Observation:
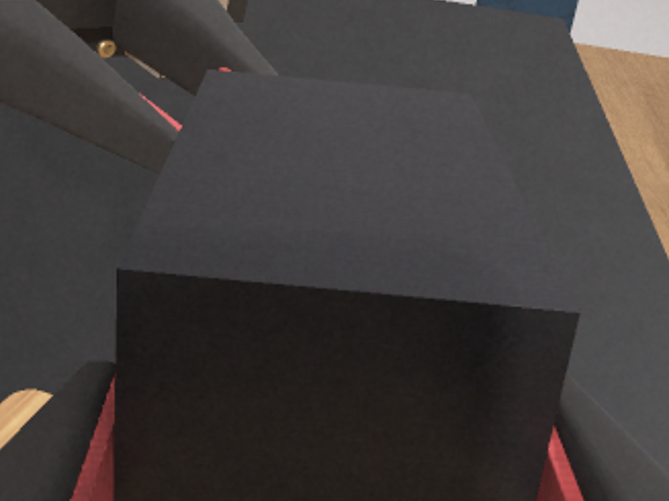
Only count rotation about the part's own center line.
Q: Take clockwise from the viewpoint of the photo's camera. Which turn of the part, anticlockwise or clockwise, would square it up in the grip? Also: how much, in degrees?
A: anticlockwise, 4°
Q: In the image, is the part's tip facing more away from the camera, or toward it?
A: away
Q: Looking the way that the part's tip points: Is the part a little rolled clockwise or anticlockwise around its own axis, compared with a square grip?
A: clockwise
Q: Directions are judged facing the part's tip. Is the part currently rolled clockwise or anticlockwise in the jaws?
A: anticlockwise
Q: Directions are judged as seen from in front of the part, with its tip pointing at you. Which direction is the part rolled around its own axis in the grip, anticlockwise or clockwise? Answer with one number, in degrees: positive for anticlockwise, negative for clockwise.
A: 4
